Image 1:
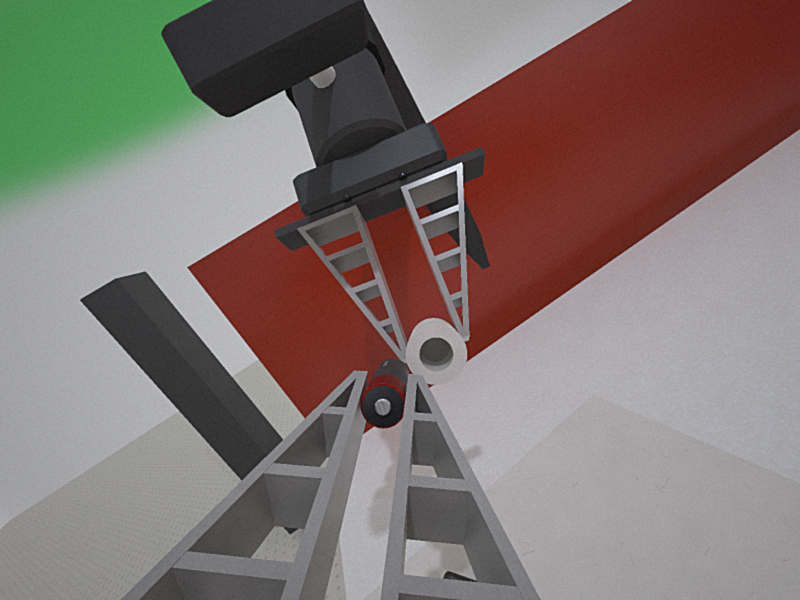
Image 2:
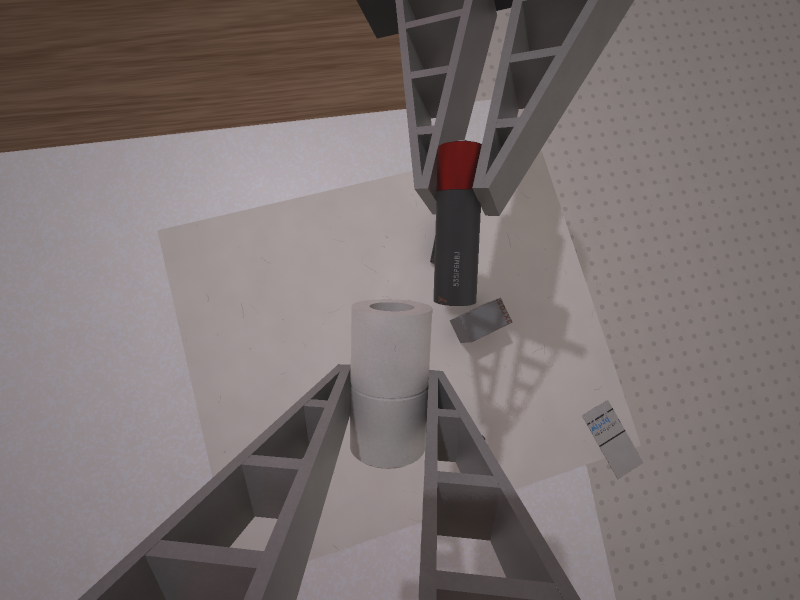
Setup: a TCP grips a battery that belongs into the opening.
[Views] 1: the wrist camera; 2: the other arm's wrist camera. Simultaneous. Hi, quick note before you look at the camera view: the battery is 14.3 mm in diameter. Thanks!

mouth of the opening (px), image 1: (436, 354)
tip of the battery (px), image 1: (393, 374)
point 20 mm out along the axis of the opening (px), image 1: (437, 361)
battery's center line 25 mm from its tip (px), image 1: (388, 387)
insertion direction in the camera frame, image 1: [0.07, 0.00, 1.00]
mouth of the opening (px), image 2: (391, 306)
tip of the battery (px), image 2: (454, 302)
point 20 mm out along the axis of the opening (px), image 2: (393, 247)
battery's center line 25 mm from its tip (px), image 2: (457, 226)
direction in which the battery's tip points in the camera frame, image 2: [-0.01, 0.99, 0.17]
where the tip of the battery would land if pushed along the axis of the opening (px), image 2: (454, 309)
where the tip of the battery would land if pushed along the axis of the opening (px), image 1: (393, 373)

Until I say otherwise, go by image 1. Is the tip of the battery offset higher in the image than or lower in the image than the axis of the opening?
lower

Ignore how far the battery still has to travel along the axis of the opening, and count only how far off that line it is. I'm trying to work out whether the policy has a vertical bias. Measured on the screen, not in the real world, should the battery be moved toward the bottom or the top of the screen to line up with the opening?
Top

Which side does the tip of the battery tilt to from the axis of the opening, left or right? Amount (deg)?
left, 1°

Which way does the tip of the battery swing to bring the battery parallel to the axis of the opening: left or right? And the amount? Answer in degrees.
right, 1°
